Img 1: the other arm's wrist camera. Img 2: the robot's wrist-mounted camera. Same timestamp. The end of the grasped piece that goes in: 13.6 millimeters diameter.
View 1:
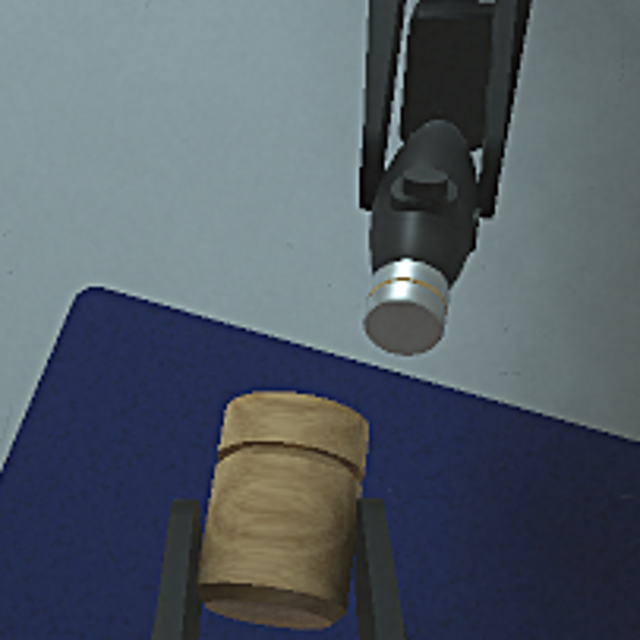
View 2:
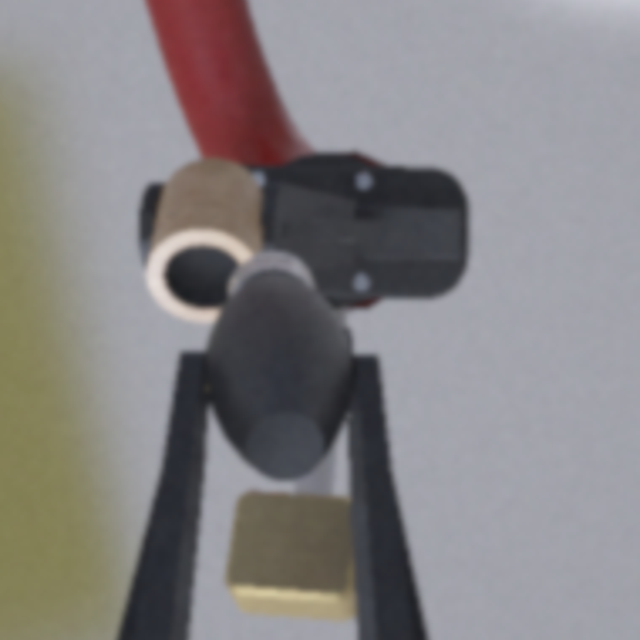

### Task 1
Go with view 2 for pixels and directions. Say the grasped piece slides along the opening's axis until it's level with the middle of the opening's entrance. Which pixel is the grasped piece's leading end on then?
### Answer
(274,211)

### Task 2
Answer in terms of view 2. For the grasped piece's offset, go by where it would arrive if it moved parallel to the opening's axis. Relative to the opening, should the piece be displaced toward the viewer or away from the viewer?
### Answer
Away from the viewer

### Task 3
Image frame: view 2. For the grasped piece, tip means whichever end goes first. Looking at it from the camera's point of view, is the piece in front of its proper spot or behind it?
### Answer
front

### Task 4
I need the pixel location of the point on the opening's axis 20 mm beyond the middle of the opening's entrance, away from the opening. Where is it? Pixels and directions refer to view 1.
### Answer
(315,300)

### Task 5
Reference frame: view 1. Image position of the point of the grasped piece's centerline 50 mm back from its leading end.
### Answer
(437,148)

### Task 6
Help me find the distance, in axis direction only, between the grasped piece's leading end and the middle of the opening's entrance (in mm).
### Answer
24 mm

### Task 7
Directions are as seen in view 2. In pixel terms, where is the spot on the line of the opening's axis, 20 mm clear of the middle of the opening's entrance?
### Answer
(195,346)

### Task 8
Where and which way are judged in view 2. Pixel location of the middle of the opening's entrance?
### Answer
(203,277)

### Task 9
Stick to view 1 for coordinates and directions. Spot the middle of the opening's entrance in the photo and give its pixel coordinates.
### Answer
(297,421)

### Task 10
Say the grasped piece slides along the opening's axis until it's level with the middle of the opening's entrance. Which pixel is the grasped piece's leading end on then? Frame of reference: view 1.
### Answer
(387,464)

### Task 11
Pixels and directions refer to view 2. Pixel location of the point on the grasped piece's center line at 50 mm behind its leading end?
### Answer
(284,434)

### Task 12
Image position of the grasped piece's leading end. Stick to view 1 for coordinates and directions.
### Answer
(402,328)

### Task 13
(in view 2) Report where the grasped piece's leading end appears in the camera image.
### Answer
(271,291)

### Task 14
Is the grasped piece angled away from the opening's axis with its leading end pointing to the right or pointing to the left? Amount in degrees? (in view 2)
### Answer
Left, 1°

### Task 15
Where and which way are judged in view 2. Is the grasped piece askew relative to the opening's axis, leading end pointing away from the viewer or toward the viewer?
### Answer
Away

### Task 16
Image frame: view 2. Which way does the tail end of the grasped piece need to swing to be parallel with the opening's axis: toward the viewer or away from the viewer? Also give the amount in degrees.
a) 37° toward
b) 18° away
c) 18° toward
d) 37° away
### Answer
b

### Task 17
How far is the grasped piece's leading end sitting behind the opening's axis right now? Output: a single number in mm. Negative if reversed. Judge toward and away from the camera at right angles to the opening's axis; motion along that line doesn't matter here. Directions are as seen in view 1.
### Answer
14

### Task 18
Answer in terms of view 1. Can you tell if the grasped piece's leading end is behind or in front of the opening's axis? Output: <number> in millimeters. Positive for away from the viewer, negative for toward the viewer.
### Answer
14

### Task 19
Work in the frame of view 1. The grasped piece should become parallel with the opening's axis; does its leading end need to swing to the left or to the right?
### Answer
Right

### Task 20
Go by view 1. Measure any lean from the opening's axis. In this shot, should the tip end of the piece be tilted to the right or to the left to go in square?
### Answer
It should be tilted to the right.
